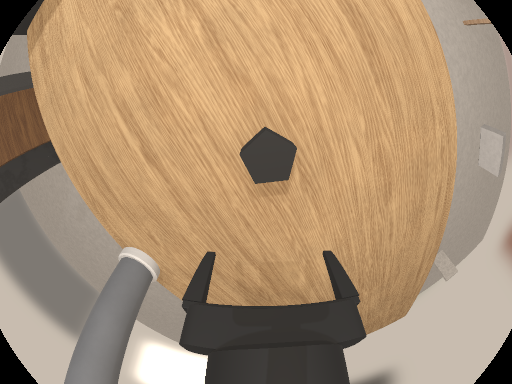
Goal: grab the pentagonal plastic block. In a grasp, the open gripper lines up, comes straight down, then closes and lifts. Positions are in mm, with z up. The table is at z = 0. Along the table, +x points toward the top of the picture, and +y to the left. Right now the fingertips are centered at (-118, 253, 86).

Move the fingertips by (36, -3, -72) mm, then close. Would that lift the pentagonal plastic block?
No.

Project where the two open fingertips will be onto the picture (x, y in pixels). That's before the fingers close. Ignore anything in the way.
(227, 179) and (312, 179)

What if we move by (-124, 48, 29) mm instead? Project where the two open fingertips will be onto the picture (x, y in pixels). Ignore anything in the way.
(191, 327) and (263, 333)

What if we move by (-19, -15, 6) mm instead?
(234, 273) and (334, 269)
